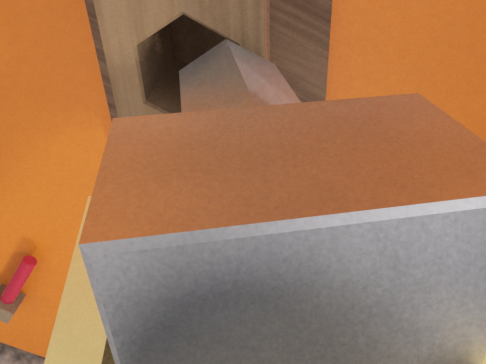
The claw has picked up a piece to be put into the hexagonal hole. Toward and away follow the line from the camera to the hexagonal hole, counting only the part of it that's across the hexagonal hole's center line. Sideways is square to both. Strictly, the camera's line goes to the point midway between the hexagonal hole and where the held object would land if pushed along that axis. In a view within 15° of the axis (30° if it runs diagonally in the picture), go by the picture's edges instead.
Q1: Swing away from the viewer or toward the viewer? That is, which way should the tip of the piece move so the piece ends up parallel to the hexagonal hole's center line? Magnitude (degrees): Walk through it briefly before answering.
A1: Tip at (229, 94)
50 mm back along its center line: (248, 154)
If it were straight, that would be at (209, 160)
The difference has a component of 18.5 px toward the viewer
At about 3.08 px/mm, that's 18.5 / 3.08 = 6.0 mm
Its back end leans asin(6.0 / 50) = 7° that way, so its tip points away from the viewer
So: 7° toward
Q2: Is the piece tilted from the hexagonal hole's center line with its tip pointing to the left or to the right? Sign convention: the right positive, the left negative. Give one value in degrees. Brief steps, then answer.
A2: Tip at (229, 94)
50 mm back along its center line: (248, 154)
If it were straight, that would be at (209, 160)
The difference has a component of 33.5 px to the right
At about 3.54 px/mm, that's 33.5 / 3.54 = 9.5 mm
Its back end leans asin(9.5 / 50) = 11° that way, so its tip points to the left
So: -11
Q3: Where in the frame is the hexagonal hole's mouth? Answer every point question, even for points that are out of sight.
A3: (189, 74)
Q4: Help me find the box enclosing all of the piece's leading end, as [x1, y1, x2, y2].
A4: [179, 42, 274, 140]
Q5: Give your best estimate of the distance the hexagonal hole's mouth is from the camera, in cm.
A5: 17.8 cm
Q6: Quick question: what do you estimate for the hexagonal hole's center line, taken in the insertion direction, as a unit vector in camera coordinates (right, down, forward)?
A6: [0.05, -0.56, 0.83]
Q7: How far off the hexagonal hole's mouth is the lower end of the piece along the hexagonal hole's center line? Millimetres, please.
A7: 5.4 mm
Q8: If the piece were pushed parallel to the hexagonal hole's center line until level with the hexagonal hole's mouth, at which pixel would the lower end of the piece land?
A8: (230, 88)
